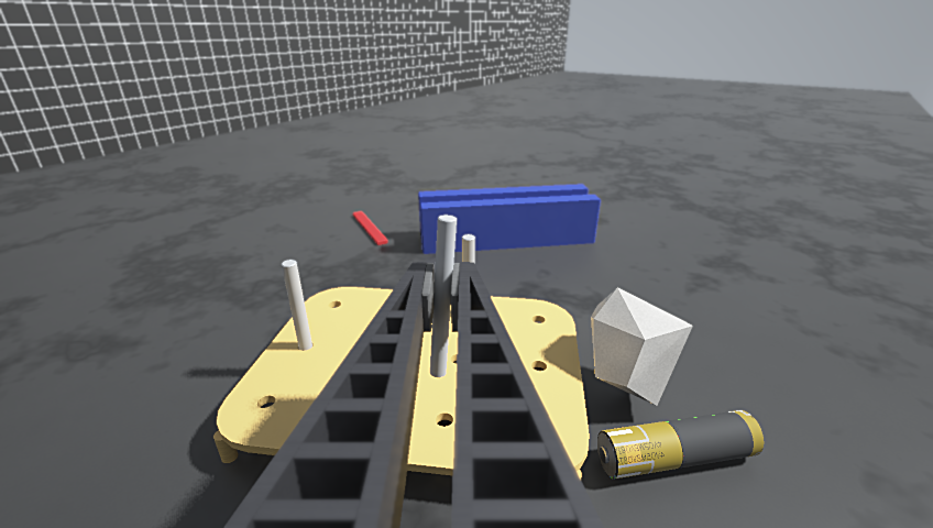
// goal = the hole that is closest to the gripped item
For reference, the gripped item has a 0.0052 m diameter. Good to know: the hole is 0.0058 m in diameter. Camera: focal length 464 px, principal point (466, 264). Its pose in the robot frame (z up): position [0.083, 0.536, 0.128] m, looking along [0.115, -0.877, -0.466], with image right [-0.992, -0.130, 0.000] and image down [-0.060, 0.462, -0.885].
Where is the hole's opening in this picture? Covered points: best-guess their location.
(444, 419)
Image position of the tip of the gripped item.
(437, 373)
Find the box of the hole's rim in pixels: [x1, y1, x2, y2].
[435, 412, 453, 426]
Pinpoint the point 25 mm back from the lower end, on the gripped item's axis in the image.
(442, 302)
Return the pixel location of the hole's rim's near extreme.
(444, 426)
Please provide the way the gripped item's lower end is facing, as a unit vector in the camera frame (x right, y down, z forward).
[-0.07, 0.92, 0.38]
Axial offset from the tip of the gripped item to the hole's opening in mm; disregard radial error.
16.3 mm
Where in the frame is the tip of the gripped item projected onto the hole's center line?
(443, 380)
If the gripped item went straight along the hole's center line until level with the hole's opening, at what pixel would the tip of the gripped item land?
(439, 411)
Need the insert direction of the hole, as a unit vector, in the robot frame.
[0.00, 0.00, -1.00]
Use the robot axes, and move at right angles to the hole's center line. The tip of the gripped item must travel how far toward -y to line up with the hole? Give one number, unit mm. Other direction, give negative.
-3.2
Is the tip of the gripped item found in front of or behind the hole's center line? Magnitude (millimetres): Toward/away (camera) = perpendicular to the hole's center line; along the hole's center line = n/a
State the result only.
3.6 mm behind
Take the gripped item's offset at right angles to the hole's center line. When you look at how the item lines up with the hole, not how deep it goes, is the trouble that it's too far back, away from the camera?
Yes
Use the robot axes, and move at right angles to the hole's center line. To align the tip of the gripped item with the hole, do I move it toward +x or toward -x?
-x
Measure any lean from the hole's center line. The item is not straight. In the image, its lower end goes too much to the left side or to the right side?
left
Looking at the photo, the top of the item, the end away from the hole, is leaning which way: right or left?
right
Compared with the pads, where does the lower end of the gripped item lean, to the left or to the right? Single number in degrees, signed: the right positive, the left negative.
-4
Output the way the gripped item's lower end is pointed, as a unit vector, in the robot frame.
[0.06, 0.11, -0.99]
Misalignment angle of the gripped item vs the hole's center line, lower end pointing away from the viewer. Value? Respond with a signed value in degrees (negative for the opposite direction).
-5
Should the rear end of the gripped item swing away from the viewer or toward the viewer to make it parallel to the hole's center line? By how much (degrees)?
5° toward
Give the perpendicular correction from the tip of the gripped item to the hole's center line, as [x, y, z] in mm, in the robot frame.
[-2.3, 3.2, 0.0]
